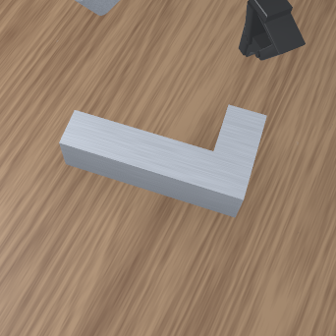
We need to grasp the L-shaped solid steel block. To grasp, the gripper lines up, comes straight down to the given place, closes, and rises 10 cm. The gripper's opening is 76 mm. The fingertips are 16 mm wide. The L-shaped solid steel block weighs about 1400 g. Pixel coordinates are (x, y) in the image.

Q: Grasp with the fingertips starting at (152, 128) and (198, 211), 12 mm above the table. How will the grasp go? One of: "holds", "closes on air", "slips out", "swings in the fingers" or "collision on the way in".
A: swings in the fingers
